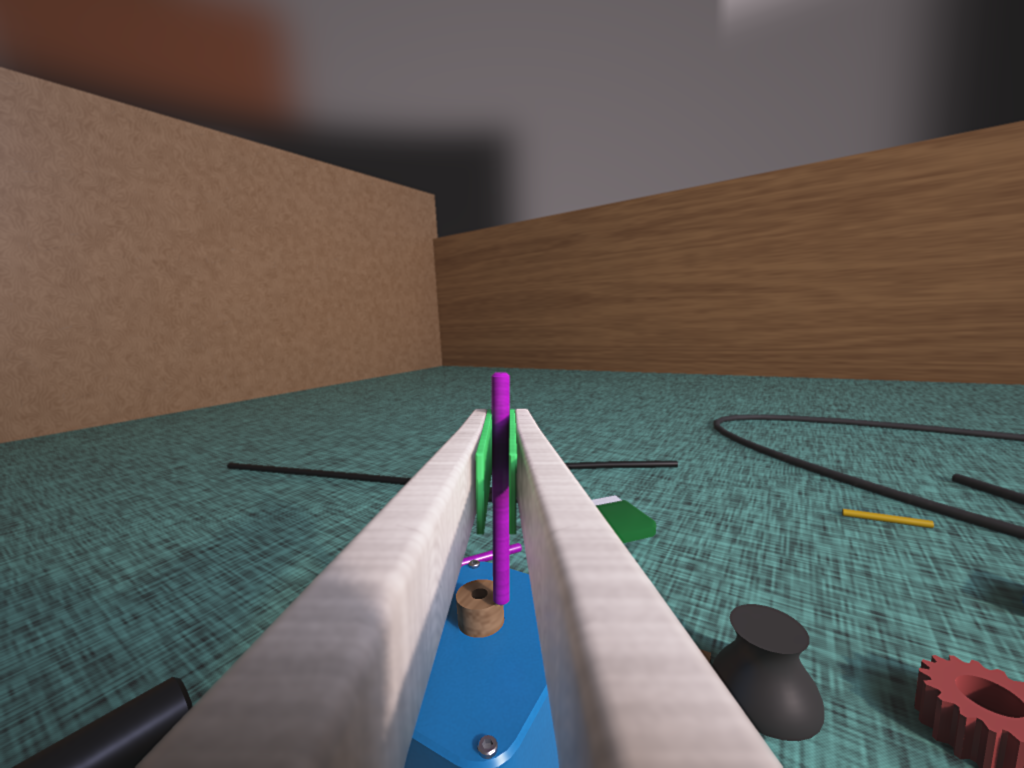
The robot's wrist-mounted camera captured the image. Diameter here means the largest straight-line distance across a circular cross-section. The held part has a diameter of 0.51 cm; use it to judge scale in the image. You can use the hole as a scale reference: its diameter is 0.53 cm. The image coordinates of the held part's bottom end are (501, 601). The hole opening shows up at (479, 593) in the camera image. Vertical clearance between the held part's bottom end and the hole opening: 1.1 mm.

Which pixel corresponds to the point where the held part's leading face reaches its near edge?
(501, 605)

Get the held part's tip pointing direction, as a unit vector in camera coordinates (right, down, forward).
[0.00, 0.99, 0.15]

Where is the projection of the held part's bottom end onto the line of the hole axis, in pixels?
(479, 590)

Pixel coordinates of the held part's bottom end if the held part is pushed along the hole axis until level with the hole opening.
(501, 604)

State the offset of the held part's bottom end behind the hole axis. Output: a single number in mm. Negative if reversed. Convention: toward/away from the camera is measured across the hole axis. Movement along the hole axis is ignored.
-6

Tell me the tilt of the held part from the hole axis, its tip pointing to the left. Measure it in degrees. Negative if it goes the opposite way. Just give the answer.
3

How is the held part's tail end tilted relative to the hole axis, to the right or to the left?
Right

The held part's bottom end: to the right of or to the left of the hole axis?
Right
